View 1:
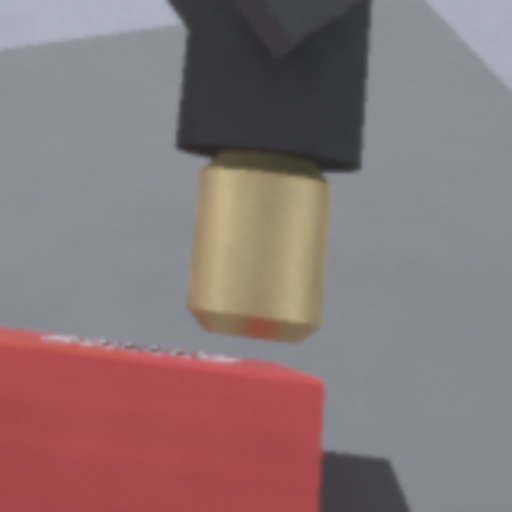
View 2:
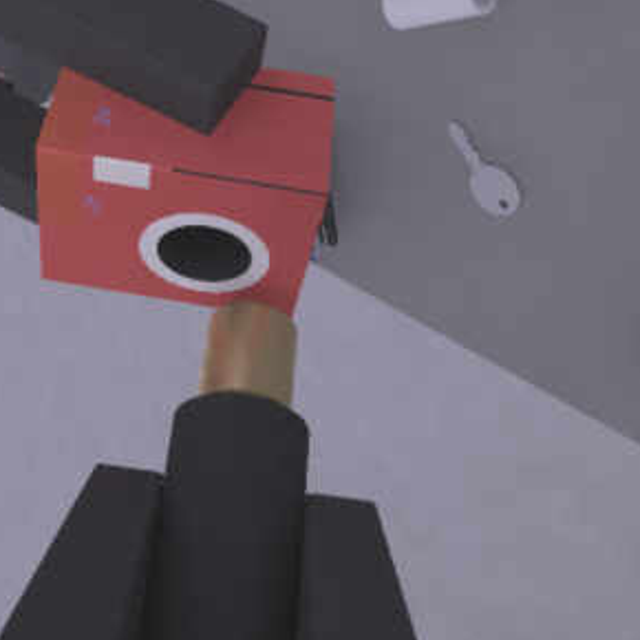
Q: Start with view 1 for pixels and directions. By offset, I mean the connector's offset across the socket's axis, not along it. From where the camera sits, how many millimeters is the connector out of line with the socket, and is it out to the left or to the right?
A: 8.4 mm, to the right
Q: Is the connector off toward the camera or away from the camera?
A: away from the camera
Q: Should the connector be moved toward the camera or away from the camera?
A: toward the camera
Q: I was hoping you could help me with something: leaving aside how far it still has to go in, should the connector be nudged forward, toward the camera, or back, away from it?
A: forward
